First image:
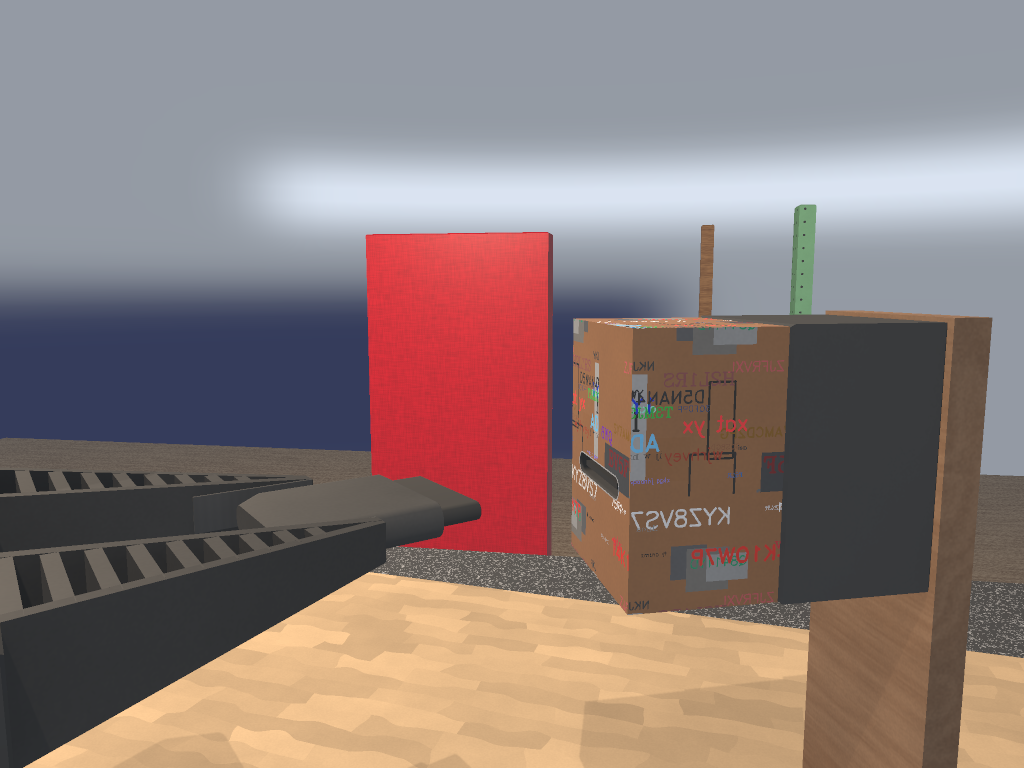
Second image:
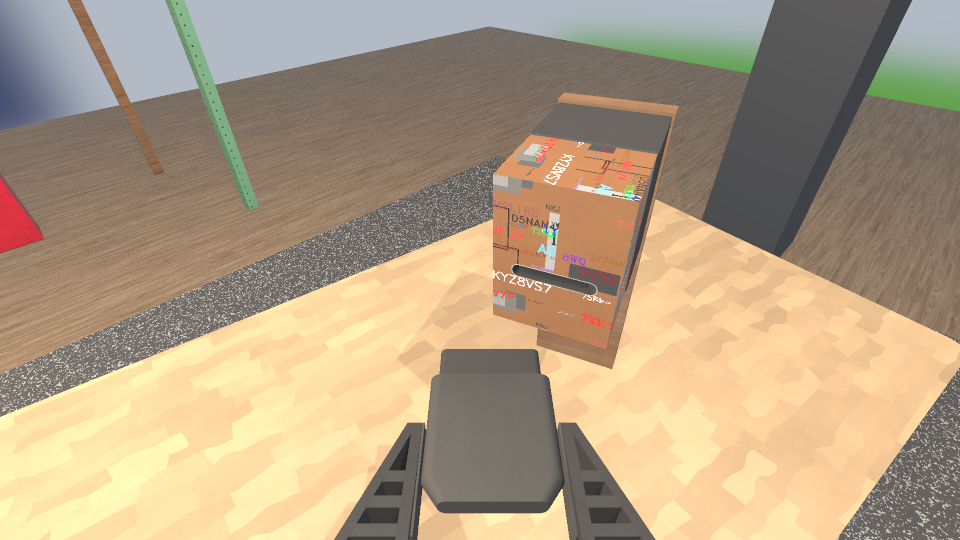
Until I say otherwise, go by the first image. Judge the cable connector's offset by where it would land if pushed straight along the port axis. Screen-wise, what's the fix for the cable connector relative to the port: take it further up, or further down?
Take it further up on the screen.
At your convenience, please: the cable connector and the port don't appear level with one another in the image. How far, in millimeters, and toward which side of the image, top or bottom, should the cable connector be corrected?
Toward the top, 3.8 mm
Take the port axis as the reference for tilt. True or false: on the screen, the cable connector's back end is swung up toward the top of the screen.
False
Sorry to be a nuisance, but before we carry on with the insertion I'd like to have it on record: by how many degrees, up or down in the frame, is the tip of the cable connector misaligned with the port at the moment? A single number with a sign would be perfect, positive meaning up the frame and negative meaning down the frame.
+6°
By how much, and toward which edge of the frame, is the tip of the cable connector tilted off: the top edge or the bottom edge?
6° toward the top edge
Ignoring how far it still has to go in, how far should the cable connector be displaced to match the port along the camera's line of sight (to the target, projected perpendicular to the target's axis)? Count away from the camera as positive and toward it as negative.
-10.8 mm
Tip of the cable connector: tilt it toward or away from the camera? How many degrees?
Toward, 24°
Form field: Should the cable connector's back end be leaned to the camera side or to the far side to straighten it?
The back end should be leaned 24° to the far side.
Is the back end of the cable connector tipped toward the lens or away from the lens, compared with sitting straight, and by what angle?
Toward the lens, 24°
